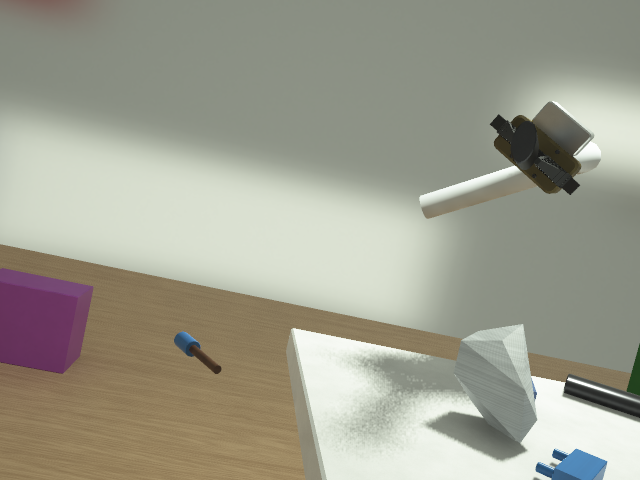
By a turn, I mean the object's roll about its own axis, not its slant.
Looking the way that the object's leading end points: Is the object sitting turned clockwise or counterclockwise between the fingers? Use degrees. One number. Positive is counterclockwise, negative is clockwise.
-31
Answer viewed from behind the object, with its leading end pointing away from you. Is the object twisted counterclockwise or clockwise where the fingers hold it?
clockwise
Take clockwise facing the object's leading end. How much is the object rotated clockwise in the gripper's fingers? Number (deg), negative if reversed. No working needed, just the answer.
-31
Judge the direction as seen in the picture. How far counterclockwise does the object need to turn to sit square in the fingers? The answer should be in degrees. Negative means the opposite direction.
-31
